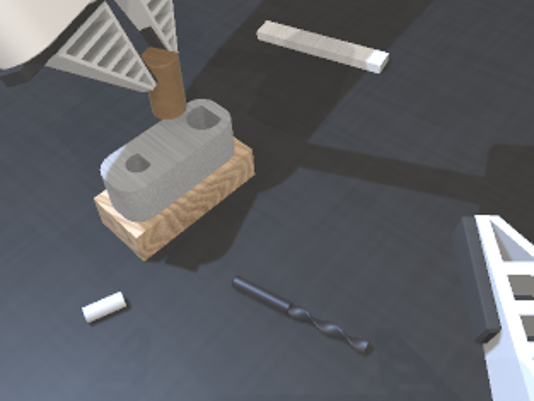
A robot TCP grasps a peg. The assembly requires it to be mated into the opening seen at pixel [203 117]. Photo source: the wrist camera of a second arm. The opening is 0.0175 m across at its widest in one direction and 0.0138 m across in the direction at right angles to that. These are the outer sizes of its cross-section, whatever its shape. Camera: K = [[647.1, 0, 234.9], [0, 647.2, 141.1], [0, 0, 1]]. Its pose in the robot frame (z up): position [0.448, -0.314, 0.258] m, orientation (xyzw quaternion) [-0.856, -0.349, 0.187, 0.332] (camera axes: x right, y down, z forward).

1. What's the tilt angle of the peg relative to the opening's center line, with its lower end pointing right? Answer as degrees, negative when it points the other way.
-1
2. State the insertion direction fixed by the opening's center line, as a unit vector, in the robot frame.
[0.00, 0.00, -1.00]
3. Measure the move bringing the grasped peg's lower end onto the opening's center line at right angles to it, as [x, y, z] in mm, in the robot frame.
[10.1, 12.0, 0.0]
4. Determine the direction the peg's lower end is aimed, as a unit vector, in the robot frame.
[0.00, -0.02, -1.00]
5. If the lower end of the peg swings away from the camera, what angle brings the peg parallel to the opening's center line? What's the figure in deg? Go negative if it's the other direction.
1
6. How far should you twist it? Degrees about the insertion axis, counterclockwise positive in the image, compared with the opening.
-24
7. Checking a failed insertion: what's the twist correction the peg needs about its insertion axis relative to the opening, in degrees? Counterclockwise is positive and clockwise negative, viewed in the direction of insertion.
-24°
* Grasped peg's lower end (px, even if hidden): [169, 108]
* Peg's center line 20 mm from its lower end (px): [163, 76]
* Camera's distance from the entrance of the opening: 31.9 cm
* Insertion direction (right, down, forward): [0.09, 0.70, 0.71]
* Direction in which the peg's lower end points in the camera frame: [0.07, 0.71, 0.70]
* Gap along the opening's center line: 8 mm
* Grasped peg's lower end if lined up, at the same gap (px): [201, 105]
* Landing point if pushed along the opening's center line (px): [172, 120]
